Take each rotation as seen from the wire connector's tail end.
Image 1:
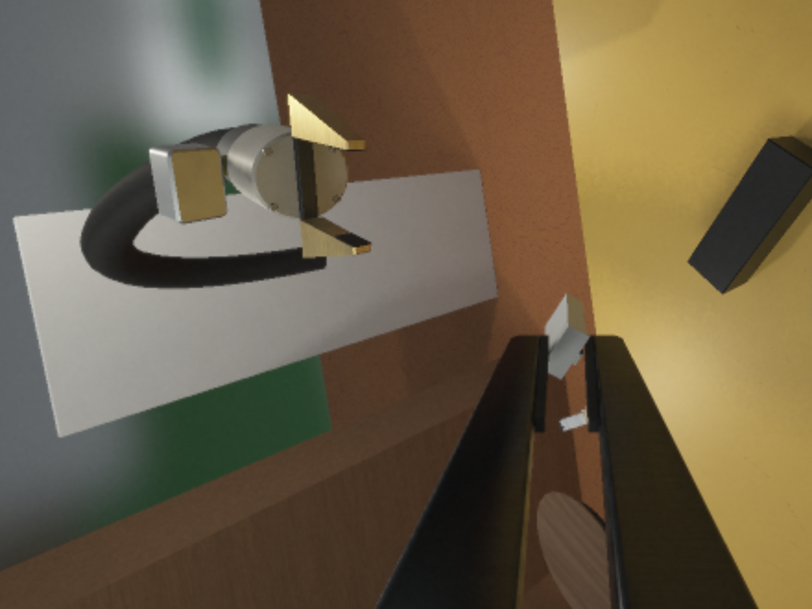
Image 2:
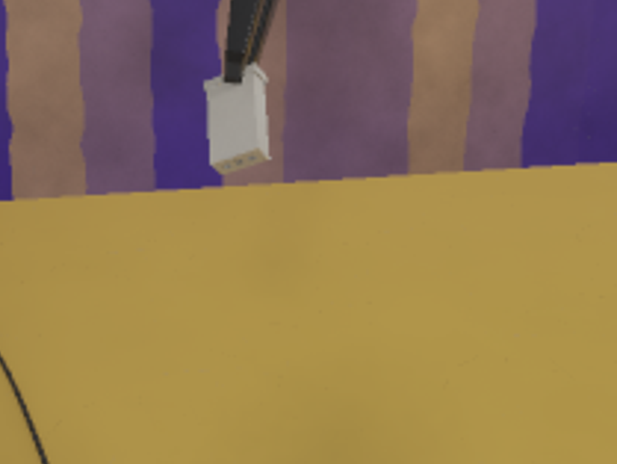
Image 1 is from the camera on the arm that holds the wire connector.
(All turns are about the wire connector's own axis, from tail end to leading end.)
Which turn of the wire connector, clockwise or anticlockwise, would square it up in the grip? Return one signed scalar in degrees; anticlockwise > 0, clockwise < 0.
+31

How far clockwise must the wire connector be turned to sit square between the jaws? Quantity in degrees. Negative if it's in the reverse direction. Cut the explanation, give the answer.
-31

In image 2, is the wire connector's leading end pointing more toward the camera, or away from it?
toward
